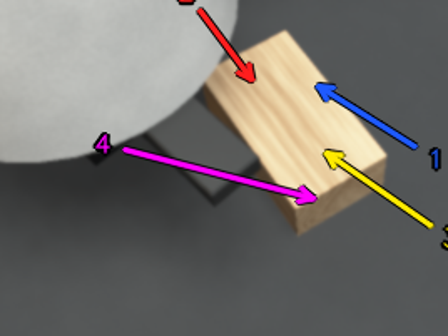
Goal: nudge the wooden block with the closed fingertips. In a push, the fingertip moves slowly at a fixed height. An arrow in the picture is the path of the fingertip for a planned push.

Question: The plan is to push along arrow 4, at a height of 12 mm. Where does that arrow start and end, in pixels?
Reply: From (125, 149) to (313, 198)

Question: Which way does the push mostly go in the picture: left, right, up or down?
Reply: right

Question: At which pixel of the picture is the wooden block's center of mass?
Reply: (291, 130)

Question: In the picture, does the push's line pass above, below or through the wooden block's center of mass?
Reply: Below it

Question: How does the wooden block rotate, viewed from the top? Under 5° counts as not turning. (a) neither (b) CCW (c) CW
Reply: b
